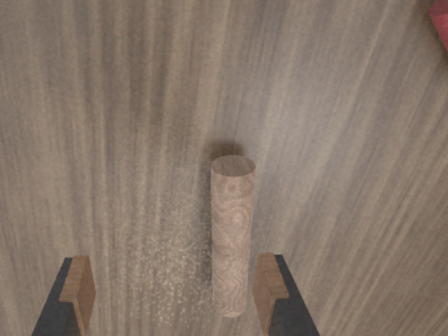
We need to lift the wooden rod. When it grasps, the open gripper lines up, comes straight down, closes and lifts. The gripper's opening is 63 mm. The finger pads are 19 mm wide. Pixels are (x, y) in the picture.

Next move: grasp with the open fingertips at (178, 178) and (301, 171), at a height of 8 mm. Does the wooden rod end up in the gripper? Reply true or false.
true
